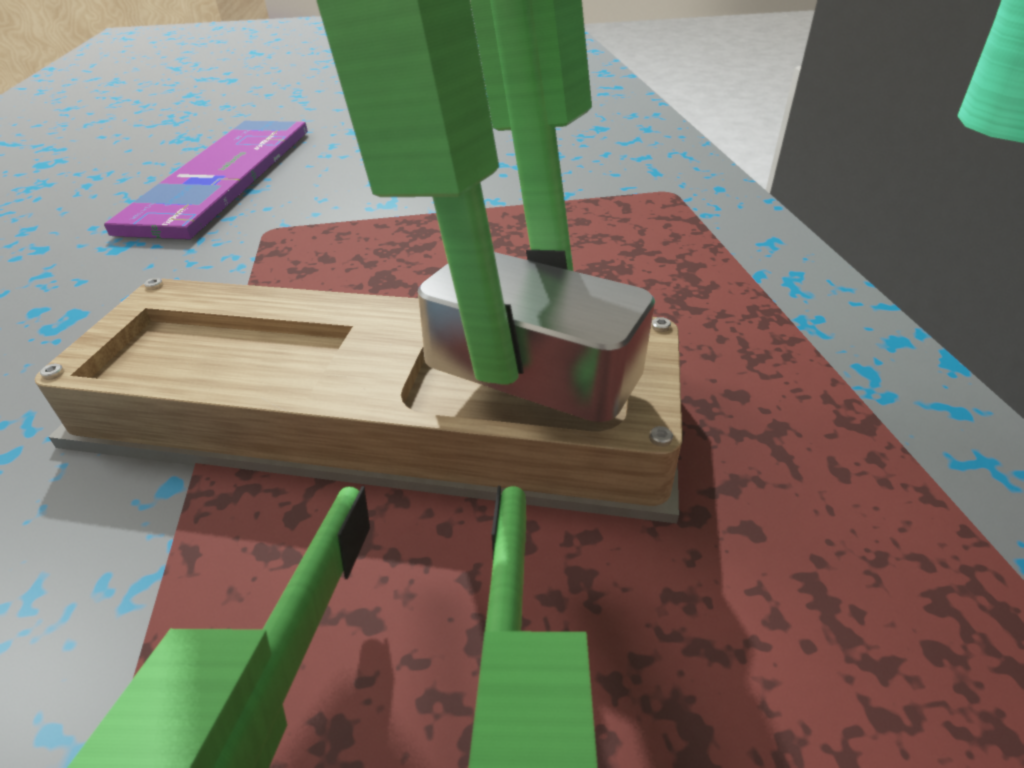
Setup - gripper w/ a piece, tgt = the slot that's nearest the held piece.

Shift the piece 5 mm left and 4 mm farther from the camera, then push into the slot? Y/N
No. Twist the piece 17.4 deg counterclockwise, as seen from its back end. Then make that move, and push it straight in.
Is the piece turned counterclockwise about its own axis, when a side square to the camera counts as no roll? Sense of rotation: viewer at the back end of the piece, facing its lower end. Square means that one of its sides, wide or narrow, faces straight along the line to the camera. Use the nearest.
No
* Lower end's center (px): (533, 365)
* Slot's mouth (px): (517, 378)
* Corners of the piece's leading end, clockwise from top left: (420, 364), (473, 316), (645, 365), (608, 427)
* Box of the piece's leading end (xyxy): [420, 316, 645, 427]
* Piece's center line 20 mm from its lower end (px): (534, 303)
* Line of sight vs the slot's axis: 50.5 deg
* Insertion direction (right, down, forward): [0.02, 0.77, 0.64]
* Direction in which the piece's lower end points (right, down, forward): [0.00, 0.79, 0.62]
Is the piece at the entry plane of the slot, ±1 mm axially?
No
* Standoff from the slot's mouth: 8 mm
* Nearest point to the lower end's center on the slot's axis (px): (516, 357)
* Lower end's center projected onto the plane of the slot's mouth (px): (533, 386)
